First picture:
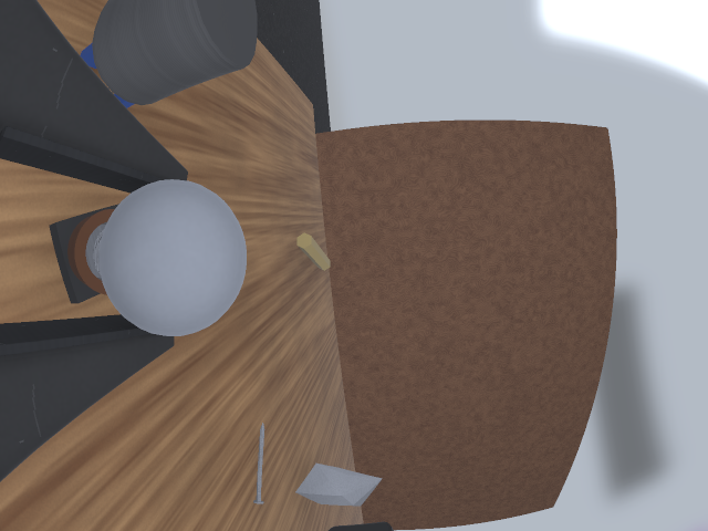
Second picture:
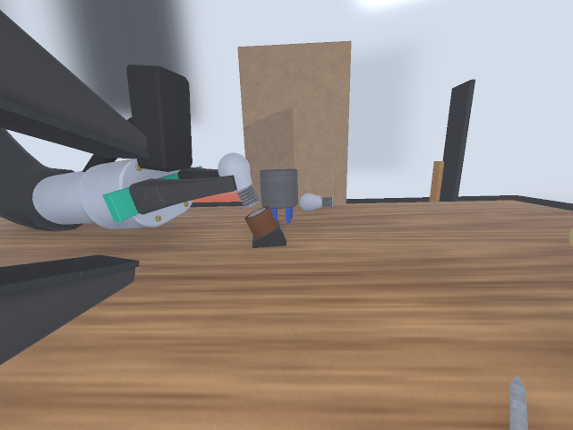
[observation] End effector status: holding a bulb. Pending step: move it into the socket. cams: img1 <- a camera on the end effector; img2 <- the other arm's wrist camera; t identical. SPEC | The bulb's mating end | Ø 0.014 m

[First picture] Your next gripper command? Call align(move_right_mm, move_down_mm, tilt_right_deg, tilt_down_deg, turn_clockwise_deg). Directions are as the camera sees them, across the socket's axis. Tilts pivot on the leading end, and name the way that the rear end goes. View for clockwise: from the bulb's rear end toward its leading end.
align(0.1, 0.0, 0, 0, 0)
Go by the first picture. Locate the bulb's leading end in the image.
(120, 252)
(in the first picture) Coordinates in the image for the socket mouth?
(113, 252)
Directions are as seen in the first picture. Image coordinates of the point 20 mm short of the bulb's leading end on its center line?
(151, 255)
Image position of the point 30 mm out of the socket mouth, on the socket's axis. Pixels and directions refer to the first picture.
(158, 256)
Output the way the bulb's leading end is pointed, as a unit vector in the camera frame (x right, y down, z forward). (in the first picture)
[-0.86, -0.06, 0.50]
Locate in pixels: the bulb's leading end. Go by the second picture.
(252, 204)
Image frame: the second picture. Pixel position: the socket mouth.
(256, 212)
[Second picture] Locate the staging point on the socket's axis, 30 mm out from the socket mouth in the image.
(238, 176)
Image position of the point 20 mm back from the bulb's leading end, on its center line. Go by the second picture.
(239, 180)
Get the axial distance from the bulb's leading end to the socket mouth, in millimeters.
7
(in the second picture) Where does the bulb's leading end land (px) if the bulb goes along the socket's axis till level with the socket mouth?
(256, 212)
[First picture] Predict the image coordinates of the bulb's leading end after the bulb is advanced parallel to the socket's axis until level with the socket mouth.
(113, 252)
